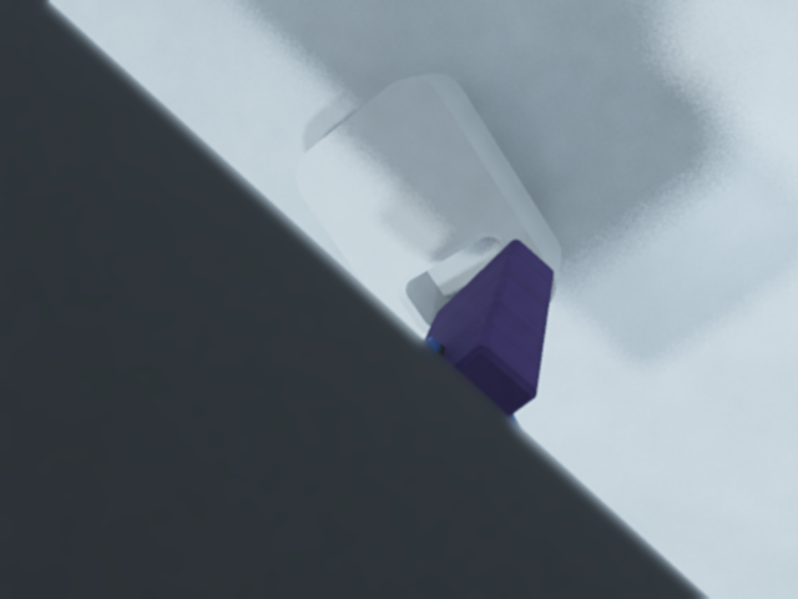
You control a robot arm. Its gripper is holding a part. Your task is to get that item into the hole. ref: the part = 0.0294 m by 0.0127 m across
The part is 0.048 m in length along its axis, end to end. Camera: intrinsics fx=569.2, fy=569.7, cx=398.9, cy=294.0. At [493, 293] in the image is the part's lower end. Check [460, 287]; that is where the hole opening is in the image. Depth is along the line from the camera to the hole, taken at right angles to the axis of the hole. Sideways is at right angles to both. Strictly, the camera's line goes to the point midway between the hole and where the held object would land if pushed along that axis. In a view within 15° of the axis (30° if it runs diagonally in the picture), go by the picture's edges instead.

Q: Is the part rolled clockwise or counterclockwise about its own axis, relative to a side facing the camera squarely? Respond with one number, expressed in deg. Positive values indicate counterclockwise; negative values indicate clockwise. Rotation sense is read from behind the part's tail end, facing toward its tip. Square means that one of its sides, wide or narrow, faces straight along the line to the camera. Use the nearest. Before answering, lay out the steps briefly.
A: Across its tip, its midline runs from [476, 278] to [509, 308]
Square to the camera, that would run from [471, 286] to [514, 300]
So it's rolled about 26° clockwise
=> -26
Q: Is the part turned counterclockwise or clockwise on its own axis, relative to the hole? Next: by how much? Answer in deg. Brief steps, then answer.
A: Across its tip, its midline runs from [476, 278] to [509, 308]
Matched to the hole, that would run from [480, 275] to [505, 311]
So it's rolled about 15° counterclockwise
=> counterclockwise, 15 deg
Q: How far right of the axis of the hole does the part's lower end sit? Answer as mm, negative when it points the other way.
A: 8.5
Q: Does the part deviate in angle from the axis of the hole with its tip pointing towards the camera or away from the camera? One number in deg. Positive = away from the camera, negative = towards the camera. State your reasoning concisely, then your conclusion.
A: If it were straight, the part would be seen about 25° from end-on
It's seen about 28° from end-on
Its tail end leans 28 - 25 = 3° away from the camera, so its tip points towards the camera
=> -3
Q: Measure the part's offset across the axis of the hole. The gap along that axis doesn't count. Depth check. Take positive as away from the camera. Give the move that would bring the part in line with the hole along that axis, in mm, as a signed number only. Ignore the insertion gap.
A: +17.2
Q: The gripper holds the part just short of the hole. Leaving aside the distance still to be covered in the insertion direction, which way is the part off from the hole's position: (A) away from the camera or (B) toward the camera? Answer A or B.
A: B
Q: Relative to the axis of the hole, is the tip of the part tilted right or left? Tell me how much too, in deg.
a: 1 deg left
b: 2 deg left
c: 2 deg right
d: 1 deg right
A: b
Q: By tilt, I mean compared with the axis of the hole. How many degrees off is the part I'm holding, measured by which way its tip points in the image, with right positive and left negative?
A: -2°
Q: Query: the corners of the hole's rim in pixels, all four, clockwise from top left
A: [398, 288], [493, 233], [527, 286], [431, 335]
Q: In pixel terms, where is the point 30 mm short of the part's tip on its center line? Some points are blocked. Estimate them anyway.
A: [469, 362]
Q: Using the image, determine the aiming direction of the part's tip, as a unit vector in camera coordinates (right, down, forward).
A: [0.29, -0.45, 0.85]
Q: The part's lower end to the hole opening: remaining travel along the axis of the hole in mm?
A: 30.7 mm
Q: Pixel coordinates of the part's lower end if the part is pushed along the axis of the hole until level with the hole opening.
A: [510, 251]
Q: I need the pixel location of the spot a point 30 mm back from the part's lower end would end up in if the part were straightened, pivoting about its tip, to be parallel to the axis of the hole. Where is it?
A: [467, 354]
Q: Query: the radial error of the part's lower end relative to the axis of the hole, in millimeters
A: 19.2 mm
